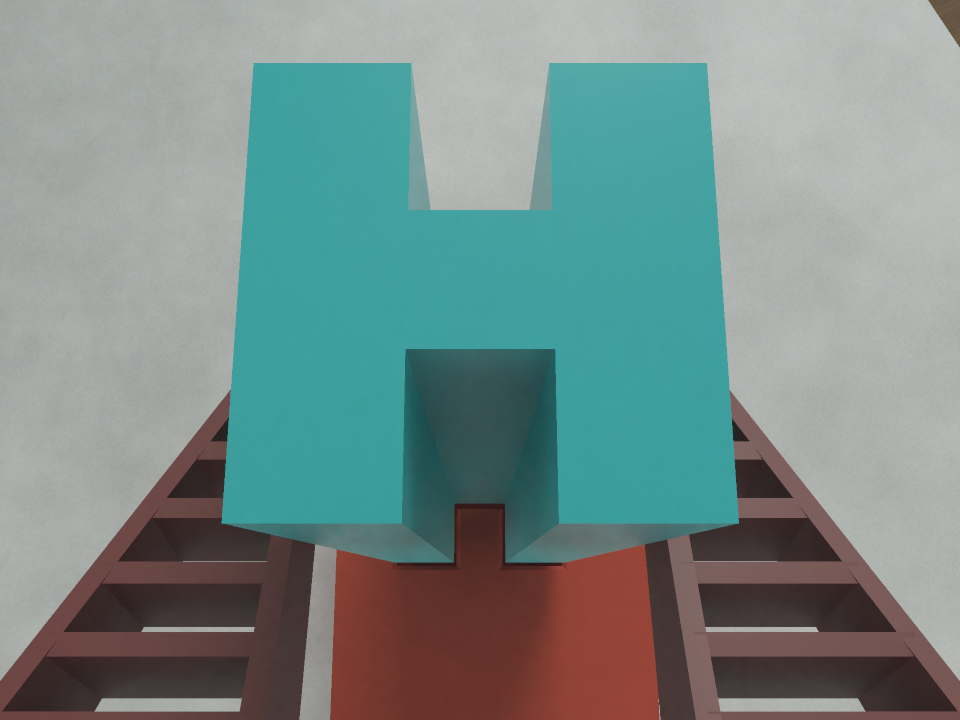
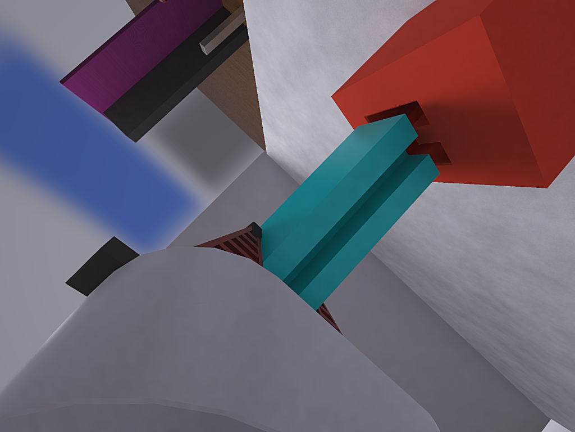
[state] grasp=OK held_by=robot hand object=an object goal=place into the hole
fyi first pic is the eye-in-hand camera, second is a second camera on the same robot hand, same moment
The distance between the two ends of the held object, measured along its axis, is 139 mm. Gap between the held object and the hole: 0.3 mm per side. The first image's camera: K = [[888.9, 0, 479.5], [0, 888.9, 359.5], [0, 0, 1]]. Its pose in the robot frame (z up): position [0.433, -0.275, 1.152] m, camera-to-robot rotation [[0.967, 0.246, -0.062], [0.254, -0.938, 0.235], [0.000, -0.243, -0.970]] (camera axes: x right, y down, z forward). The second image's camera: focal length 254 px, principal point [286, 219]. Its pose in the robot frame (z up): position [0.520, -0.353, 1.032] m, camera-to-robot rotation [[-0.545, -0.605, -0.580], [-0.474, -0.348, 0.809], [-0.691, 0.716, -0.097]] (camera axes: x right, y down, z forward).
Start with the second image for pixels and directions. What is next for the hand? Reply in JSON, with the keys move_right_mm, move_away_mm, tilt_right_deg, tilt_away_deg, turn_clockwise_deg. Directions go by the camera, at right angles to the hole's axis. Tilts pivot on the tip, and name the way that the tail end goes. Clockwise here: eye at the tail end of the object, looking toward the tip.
{"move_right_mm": 0.1, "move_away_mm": -0.2, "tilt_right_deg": 0, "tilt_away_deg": 0, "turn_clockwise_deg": 0}
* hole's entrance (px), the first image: [479, 482]
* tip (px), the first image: [479, 478]
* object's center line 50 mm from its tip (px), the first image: [479, 446]
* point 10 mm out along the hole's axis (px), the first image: [479, 477]
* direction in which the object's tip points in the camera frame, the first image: [0.00, 0.24, 0.97]
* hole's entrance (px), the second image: [404, 139]
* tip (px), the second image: [395, 148]
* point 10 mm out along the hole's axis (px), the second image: [393, 151]
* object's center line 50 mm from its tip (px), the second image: [336, 211]
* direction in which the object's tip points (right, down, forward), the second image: [0.69, -0.72, 0.10]
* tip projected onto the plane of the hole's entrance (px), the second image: [404, 138]
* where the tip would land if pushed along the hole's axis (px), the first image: [479, 481]
